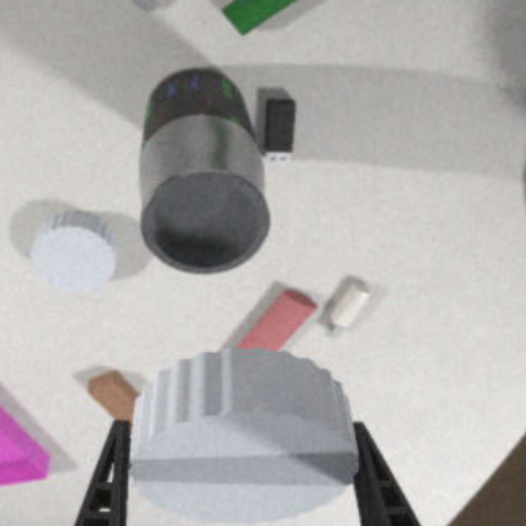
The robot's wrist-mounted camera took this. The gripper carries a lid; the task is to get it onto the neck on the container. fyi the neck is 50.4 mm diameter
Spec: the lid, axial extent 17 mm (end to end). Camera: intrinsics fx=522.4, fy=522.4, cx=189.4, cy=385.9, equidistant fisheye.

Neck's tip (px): (205, 226)
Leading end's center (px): (242, 420)
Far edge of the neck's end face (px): (210, 274)
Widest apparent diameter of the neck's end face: 125 px
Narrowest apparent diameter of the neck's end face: 102 px
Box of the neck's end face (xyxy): [142, 172, 267, 274]
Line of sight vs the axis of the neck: 34°
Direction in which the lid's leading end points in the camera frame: [0.03, -0.78, 0.62]
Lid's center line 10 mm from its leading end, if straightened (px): (245, 453)
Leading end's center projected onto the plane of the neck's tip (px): (220, 222)
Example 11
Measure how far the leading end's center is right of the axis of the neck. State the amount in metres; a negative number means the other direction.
0.006
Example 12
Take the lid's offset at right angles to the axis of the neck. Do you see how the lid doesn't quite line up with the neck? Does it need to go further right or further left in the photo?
It needs to go further left.
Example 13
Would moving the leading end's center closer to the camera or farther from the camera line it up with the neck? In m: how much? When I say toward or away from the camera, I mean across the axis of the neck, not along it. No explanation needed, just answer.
0.001 m farther
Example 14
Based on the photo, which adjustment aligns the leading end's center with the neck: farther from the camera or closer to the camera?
Farther
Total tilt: 3°
